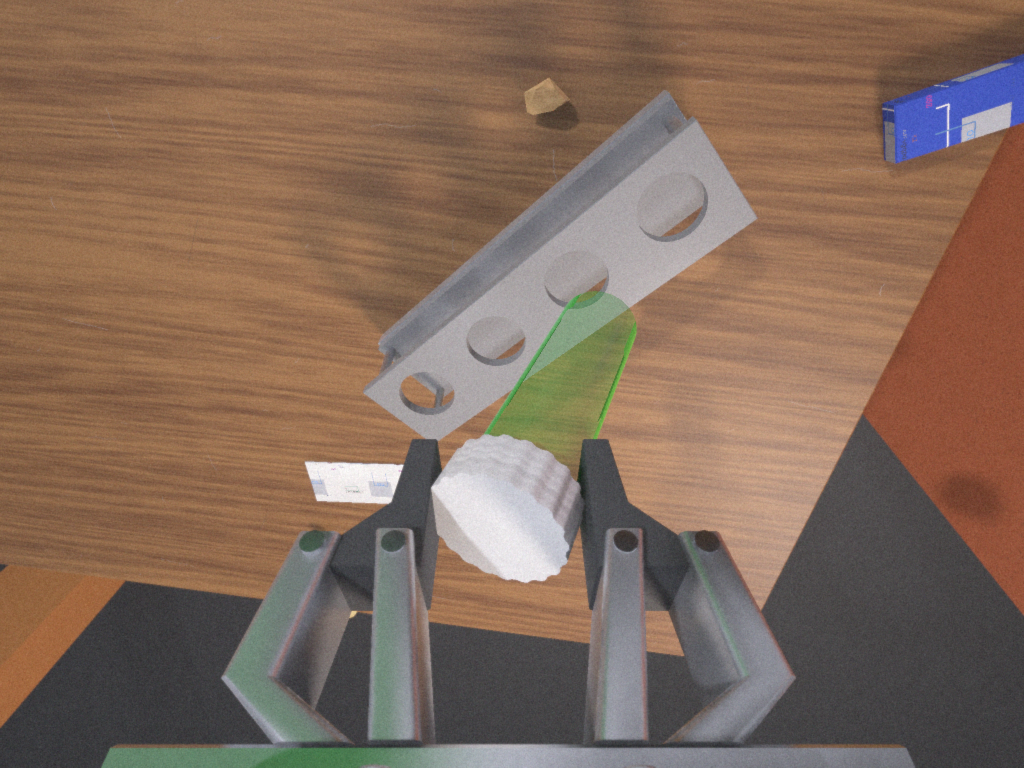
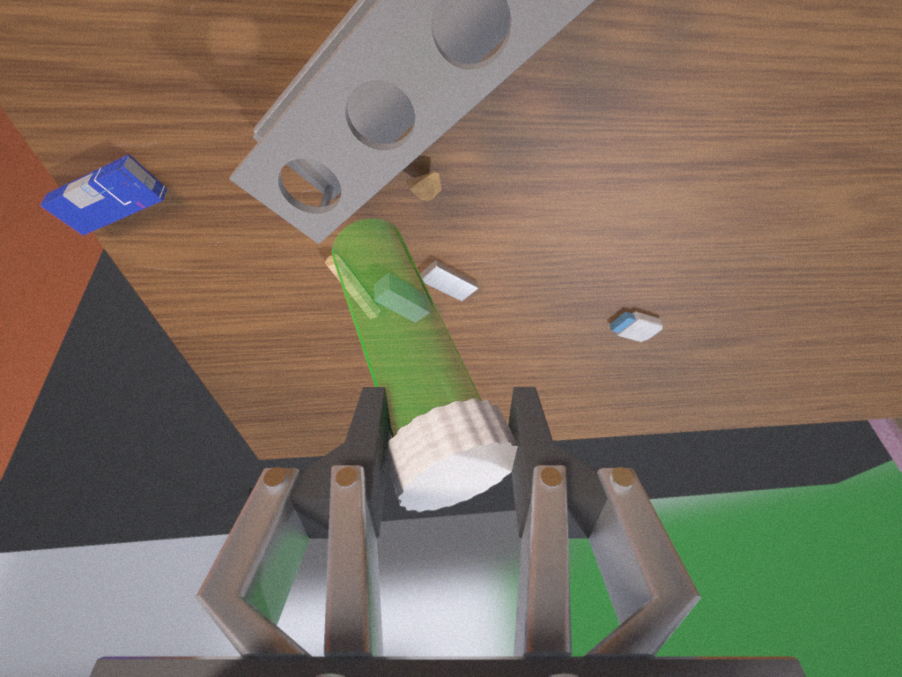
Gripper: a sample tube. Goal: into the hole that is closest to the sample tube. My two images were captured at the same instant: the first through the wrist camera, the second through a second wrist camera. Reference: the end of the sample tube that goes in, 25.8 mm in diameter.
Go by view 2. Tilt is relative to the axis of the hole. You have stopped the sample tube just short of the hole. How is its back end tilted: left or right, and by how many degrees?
Right, 20°
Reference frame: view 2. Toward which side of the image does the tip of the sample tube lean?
Left
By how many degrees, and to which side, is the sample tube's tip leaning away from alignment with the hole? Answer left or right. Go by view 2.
20 degrees, left
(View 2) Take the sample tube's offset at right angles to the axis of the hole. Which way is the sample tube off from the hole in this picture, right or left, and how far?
Right, 5 mm
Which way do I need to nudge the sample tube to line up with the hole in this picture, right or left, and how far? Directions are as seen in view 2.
Left, 5 mm
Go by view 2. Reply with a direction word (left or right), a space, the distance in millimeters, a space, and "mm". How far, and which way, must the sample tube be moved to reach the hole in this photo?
left 5 mm
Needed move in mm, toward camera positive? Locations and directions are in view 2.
16 mm
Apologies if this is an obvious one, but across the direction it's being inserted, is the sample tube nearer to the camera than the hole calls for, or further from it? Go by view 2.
further
